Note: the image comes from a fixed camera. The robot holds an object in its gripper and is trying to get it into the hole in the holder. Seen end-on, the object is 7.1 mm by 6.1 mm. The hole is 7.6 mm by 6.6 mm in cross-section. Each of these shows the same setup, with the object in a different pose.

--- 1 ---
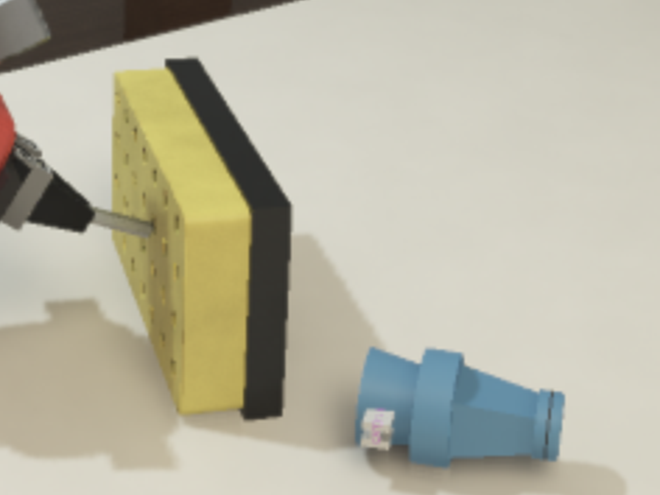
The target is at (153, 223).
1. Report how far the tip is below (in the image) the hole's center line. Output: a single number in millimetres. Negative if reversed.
3
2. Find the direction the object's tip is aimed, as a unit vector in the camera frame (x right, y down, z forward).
[0.90, 0.30, 0.32]

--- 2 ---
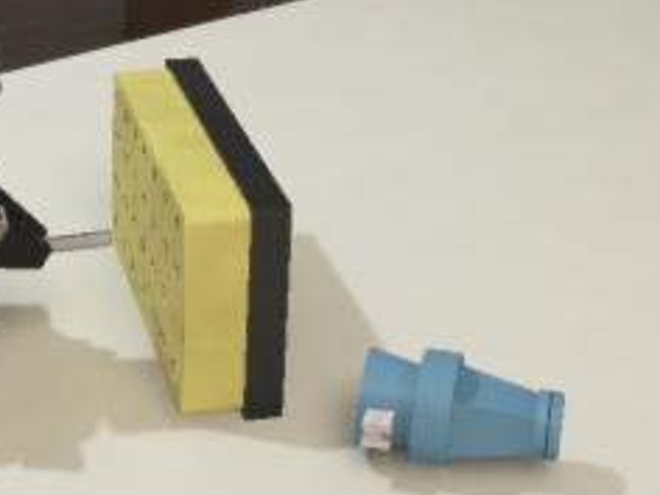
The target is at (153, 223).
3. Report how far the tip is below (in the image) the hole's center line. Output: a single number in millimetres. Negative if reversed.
4
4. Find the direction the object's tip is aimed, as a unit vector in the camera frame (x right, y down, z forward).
[0.99, -0.11, 0.11]

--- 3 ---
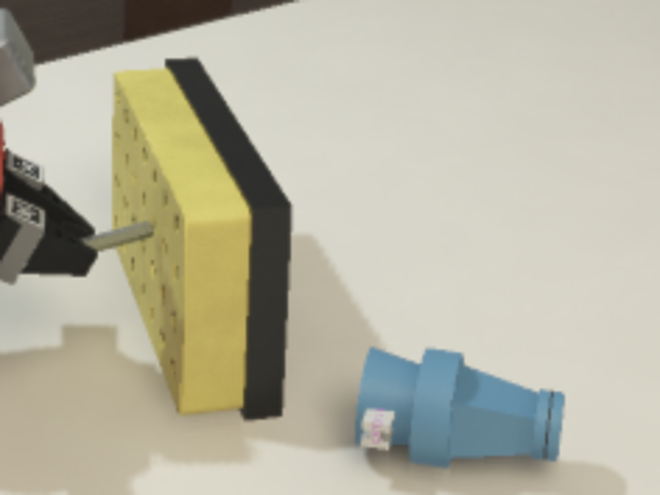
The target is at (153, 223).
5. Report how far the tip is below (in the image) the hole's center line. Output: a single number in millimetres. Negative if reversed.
2
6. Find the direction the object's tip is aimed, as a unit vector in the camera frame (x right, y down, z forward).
[0.80, -0.15, 0.58]
